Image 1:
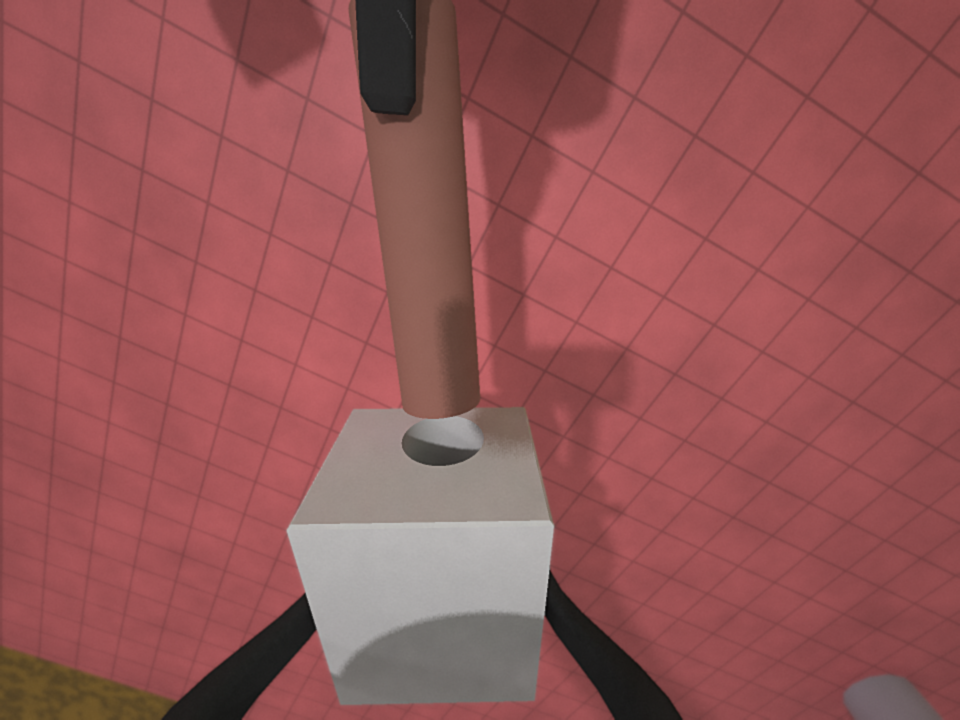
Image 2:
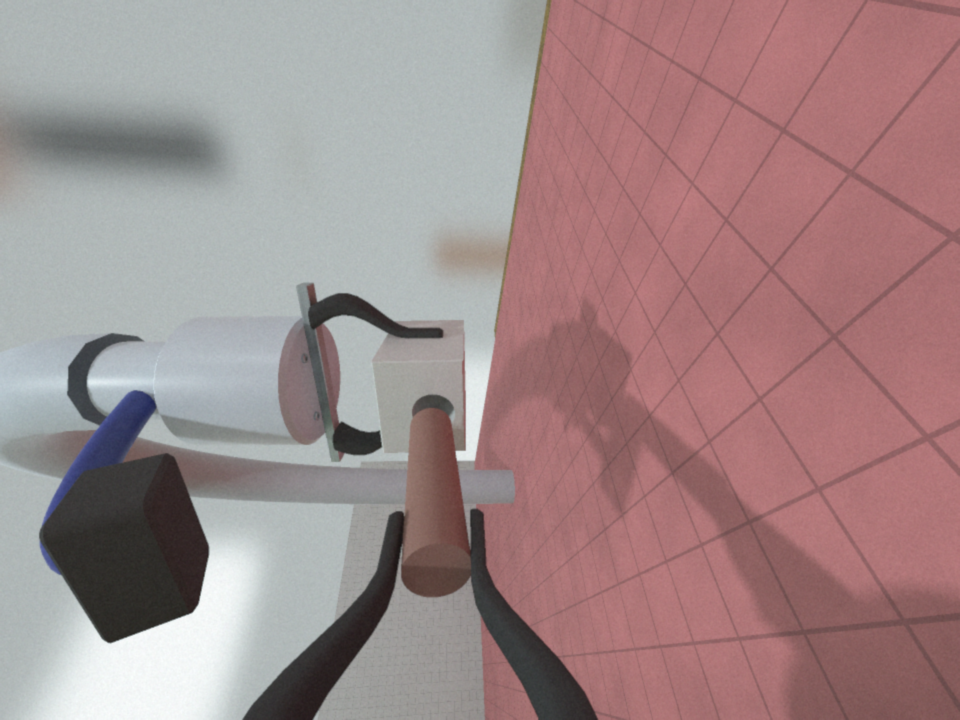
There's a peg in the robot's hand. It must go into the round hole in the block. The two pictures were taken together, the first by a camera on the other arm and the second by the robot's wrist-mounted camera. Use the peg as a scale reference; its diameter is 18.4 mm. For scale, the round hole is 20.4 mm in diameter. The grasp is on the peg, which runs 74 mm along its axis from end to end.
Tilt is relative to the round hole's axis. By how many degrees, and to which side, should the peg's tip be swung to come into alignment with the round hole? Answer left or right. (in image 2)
5.7 degrees, right
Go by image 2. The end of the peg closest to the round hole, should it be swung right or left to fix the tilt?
It should be swung right.
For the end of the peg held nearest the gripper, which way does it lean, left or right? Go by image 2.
right
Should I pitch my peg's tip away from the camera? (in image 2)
No.
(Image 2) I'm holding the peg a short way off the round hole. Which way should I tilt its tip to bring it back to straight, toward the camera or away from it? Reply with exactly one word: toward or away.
toward
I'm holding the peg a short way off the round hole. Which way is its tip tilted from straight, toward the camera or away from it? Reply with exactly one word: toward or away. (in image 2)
away
